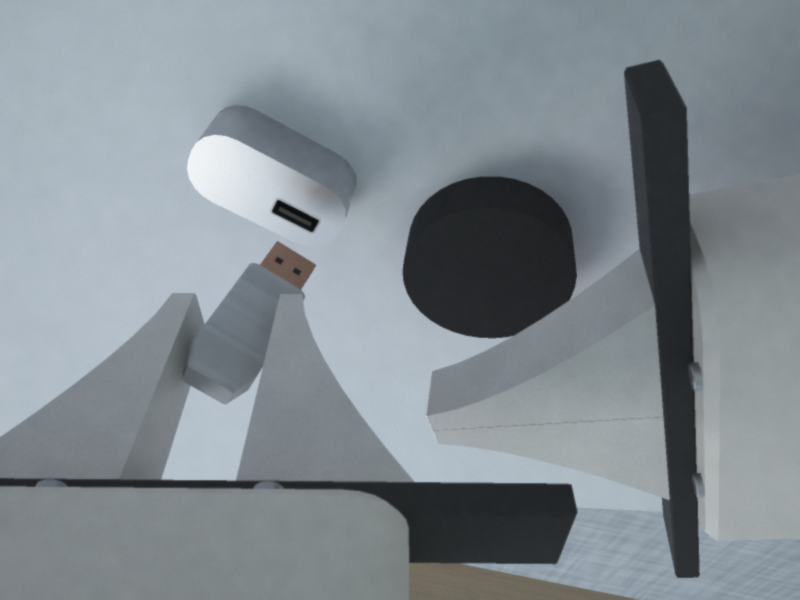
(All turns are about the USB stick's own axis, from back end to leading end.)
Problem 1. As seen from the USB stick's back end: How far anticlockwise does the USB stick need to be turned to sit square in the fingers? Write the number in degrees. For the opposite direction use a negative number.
27
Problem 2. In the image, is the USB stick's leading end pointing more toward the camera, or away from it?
away
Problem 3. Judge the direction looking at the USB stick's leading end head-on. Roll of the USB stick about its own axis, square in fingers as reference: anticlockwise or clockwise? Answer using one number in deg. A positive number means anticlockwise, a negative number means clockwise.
27
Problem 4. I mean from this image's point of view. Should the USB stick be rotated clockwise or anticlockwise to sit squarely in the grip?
anticlockwise
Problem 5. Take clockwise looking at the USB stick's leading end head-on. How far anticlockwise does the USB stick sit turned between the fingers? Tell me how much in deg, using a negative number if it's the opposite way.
27
